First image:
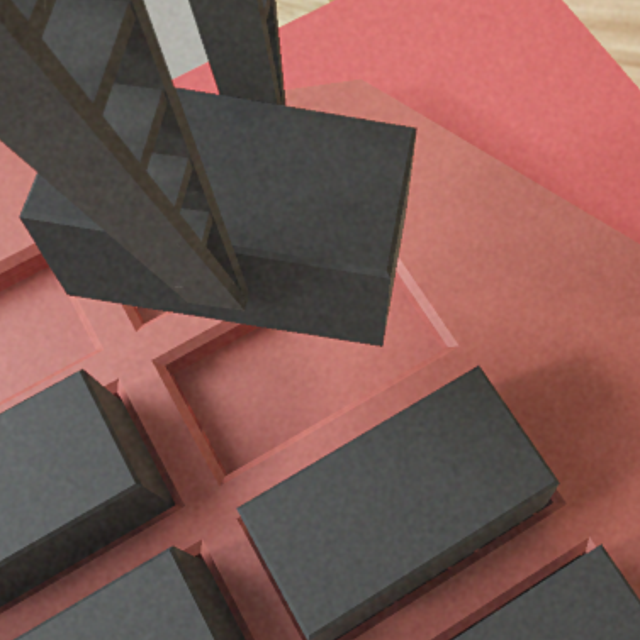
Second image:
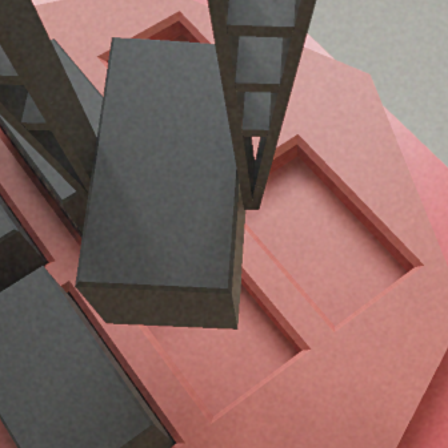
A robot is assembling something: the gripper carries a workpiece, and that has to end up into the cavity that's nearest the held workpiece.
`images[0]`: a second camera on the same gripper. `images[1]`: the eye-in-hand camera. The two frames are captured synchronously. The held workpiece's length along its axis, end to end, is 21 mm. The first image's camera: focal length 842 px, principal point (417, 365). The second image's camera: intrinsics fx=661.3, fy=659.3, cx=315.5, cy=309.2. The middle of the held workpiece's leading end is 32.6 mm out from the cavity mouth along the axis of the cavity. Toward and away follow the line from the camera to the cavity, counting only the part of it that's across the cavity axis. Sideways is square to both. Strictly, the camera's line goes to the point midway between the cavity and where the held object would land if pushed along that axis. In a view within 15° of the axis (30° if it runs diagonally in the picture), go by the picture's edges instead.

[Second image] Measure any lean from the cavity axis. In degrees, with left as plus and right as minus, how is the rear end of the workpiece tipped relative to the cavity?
-1.8°
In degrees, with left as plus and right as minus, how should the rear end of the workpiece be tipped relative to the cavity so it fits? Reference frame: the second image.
+1.8°
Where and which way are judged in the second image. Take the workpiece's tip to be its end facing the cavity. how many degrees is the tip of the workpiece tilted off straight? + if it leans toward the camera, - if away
-6.8°
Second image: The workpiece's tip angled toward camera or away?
away
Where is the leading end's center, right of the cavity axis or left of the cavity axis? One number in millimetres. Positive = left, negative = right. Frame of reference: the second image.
-4.1
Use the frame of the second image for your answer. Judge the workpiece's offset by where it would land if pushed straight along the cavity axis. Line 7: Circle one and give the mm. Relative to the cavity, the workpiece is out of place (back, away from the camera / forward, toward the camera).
Back, away from the camera, 3.2 mm
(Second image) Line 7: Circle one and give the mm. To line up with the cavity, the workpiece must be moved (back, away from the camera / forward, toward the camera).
Forward, toward the camera, 3.2 mm
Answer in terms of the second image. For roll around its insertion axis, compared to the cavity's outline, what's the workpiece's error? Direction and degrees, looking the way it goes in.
Clockwise 39.7°
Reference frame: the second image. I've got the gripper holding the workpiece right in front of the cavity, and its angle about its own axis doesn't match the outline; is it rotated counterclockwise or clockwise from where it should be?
It's rotated 39.7° clockwise from where it should be.
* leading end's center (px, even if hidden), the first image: (244, 254)
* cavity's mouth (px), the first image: (305, 353)
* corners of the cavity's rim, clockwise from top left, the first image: (162, 362), (379, 243), (447, 343), (223, 474)
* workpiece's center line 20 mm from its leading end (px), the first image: (227, 169)
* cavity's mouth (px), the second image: (199, 305)
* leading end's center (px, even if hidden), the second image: (184, 213)
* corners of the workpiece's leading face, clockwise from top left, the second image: (137, 110), (249, 117), (234, 327), (110, 321)
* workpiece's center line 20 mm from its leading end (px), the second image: (168, 157)
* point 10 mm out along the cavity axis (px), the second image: (191, 287)
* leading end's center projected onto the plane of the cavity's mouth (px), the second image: (211, 287)
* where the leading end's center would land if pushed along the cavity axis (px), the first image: (282, 338)
